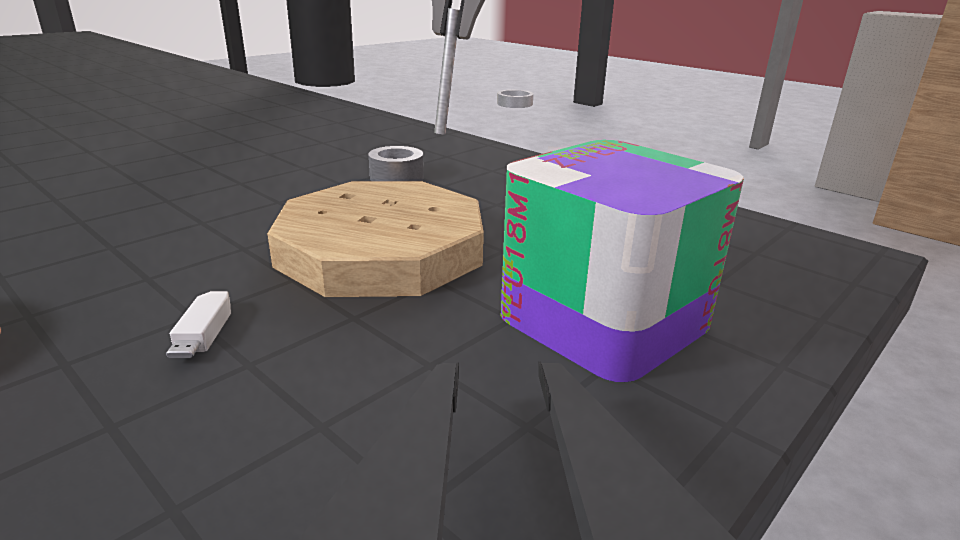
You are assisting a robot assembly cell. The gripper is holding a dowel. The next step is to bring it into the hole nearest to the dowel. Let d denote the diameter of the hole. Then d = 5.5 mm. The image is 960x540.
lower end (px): [439, 133]
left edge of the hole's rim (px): [428, 209]
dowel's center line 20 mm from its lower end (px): [445, 84]
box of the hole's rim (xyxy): [428, 206, 440, 211]
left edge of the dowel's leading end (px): [434, 132]
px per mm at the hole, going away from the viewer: 0.8
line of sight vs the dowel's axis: 80.4 degrees
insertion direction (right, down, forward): [-0.02, 0.89, 0.46]
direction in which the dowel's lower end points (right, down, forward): [-0.14, 0.92, 0.37]
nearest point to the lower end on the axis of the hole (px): [433, 134]
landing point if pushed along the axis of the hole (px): [440, 207]
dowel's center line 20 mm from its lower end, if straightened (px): [439, 84]
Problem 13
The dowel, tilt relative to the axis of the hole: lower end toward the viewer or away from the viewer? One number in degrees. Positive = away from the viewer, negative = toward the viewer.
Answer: -4.9
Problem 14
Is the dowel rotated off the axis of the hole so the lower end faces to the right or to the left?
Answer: left
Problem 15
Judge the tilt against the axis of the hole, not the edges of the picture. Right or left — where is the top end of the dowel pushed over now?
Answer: It is pushed over to the right.
